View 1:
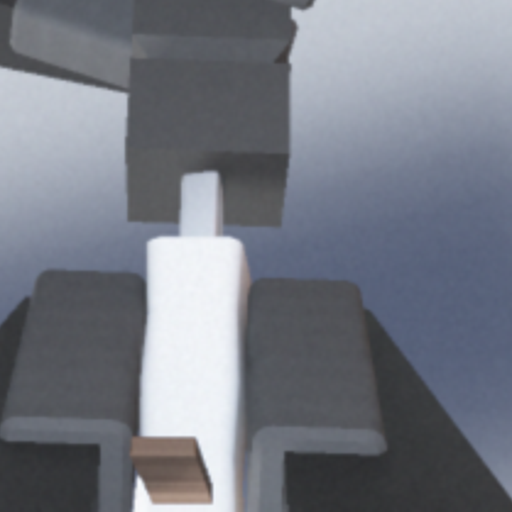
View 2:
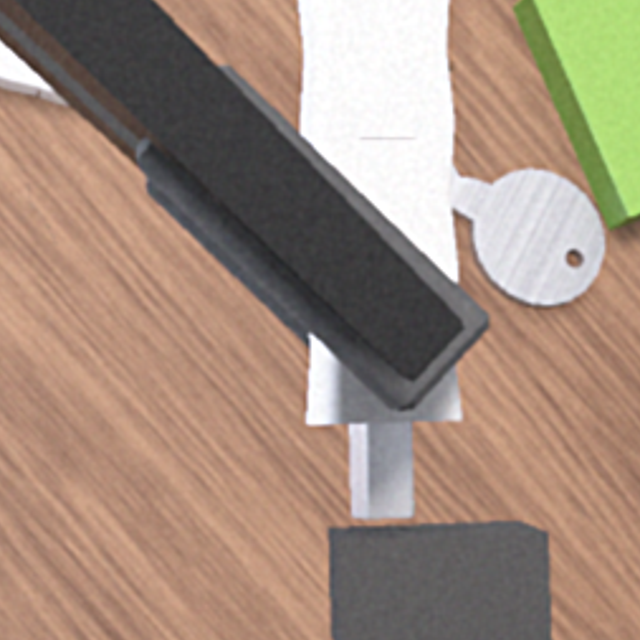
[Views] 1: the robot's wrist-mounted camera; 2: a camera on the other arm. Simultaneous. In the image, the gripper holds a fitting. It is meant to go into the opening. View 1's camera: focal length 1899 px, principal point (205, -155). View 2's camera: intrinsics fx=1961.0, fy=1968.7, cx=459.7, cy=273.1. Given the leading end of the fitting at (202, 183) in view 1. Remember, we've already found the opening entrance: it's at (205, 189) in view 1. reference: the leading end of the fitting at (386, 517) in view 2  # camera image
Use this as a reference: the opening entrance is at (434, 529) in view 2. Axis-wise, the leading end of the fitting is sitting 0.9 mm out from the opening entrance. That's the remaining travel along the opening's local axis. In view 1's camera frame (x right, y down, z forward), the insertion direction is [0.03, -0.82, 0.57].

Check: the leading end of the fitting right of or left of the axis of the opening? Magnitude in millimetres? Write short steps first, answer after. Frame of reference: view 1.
Leading end at (202, 183), opening at (205, 189)
Gap along the axis ≈ 0.9 mm
Pushed straight in, it lands at (203, 171)
Its miss has a component of 3.4 px left
Scale that way ≈ 14.58 px/mm
Offset = 3.4 / 14.58 = 0.2 mm
=> 0.2 mm left
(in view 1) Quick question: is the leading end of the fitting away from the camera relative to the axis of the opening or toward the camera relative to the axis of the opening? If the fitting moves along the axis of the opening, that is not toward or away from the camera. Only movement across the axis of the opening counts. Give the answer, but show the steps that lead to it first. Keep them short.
View 1: leading end at (202, 183), opening at (205, 189)
View 2: leading end at (386, 517), opening at (434, 529)
Let g be the gap along the axis, d the offset away from view 1's camera, and s the offset to the right in view 1
s ≈ -0.2 mm
In view 1 it looks -0.4 mm out along the axis: 0.91 g + 0.41 d = -0.4
In view 2 it looks -2.9 mm across the axis (right is positive): 0.99 d - 0.11 s = -2.9
Solving: g = 0.9 mm, d = -3.0 mm
=> toward
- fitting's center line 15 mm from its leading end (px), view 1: (194, 401)
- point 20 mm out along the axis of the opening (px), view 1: (195, 480)
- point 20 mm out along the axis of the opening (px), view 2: (425, 203)
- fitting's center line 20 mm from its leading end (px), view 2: (378, 189)
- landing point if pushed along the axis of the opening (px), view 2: (386, 531)
